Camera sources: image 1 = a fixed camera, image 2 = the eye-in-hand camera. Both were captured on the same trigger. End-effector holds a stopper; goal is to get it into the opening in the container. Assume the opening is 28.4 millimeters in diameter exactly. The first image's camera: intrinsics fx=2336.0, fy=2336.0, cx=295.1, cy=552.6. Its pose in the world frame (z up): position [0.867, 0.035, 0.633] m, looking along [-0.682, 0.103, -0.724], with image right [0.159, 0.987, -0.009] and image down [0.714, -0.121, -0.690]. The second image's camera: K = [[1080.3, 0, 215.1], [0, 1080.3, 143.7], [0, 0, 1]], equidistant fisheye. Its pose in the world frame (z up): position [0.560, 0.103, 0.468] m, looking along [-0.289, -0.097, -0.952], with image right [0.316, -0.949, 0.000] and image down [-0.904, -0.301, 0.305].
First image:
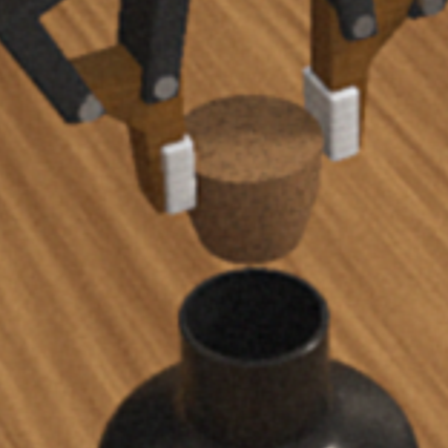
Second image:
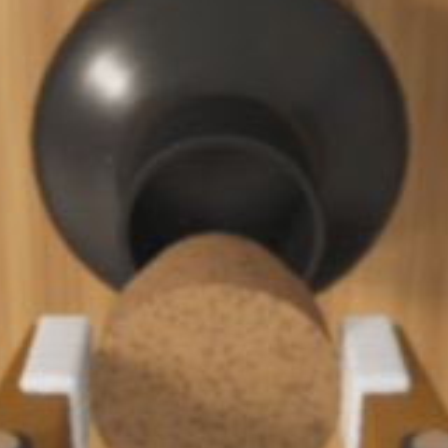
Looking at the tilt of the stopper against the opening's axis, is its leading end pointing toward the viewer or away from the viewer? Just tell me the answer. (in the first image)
toward

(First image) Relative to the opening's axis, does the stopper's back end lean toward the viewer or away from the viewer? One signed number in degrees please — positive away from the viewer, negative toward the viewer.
2

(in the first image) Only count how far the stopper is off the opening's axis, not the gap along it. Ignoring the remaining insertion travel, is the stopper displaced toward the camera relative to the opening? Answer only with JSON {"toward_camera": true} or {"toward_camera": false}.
{"toward_camera": false}

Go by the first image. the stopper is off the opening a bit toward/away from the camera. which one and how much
away, 1.9 mm

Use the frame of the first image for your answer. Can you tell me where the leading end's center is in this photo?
(250, 232)

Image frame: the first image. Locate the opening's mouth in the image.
(253, 314)

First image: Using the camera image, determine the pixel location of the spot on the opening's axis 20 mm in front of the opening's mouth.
(251, 238)

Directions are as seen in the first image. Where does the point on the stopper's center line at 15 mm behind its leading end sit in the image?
(248, 171)

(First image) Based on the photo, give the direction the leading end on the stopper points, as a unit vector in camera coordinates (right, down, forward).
[0.02, 0.71, 0.70]

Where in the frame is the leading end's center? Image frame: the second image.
(216, 305)

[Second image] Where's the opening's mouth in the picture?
(221, 236)

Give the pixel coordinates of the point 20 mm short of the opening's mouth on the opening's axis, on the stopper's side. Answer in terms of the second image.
(222, 293)

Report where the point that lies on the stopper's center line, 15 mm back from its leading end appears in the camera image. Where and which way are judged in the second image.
(216, 363)

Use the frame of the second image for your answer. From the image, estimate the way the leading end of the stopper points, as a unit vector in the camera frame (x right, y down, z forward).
[0.01, -0.33, 0.94]

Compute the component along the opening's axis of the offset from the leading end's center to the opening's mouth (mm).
19.8

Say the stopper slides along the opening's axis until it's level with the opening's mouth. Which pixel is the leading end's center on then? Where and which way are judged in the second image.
(216, 247)

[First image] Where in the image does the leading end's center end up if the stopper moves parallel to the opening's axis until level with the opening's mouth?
(252, 308)
